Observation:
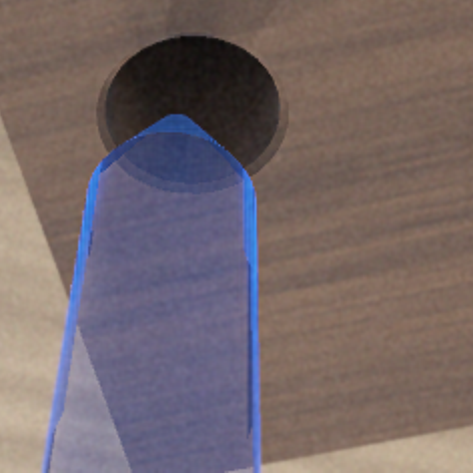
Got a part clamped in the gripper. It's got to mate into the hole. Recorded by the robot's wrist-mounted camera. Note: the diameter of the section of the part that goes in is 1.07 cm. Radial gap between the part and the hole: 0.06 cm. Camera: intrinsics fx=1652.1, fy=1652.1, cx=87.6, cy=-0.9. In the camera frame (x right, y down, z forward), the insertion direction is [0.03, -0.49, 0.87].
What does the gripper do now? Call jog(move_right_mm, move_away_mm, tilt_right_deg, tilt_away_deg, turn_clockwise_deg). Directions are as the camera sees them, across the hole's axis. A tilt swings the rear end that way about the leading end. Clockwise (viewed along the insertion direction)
jog(1.1, -1.0, 3, 5, 0)
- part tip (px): (176, 131)
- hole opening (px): (192, 115)
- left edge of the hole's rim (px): (104, 118)
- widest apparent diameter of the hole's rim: 176 px
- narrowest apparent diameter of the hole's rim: 147 px
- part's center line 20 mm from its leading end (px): (163, 303)
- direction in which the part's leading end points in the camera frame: [0.09, -0.42, 0.90]
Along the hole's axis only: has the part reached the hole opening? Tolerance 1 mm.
yes
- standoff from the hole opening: 0 mm
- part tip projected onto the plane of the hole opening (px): (176, 129)
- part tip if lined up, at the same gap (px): (192, 117)
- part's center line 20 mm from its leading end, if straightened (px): (183, 325)
